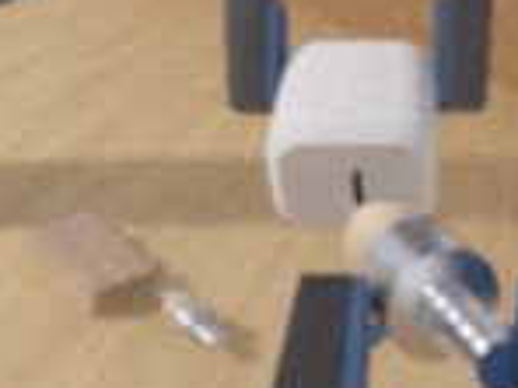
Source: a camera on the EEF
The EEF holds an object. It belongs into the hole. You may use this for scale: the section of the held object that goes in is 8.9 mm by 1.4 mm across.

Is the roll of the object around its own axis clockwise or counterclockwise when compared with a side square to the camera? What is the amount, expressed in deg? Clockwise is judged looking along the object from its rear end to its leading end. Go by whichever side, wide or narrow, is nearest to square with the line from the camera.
4° clockwise

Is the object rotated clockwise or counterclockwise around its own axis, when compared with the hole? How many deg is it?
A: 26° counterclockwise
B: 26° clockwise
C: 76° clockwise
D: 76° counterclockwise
A

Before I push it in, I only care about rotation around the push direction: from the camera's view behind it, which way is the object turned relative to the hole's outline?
Counterclockwise

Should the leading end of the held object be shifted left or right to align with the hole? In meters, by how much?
0.0000 m

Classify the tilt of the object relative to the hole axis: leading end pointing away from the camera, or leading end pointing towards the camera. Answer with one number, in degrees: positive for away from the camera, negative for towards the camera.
18

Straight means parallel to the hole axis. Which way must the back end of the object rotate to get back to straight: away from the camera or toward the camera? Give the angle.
Away from the camera, 18°

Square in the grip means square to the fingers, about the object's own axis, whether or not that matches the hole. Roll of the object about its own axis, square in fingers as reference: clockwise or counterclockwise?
counterclockwise

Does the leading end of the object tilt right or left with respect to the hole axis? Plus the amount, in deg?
27° left

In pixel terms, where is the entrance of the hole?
(357, 188)

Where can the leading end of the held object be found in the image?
(355, 211)

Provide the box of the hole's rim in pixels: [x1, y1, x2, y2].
[350, 169, 364, 207]

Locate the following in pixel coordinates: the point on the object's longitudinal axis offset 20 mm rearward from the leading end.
(409, 269)

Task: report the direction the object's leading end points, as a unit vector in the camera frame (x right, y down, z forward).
[-0.46, -0.45, 0.76]

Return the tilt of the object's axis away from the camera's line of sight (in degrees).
37

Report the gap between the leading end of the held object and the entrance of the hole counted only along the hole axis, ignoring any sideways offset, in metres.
0.0058

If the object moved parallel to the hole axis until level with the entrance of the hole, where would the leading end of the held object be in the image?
(357, 188)

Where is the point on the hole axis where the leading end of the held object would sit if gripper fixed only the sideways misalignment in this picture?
(355, 211)

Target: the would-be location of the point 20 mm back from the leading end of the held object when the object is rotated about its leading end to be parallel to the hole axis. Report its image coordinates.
(347, 302)
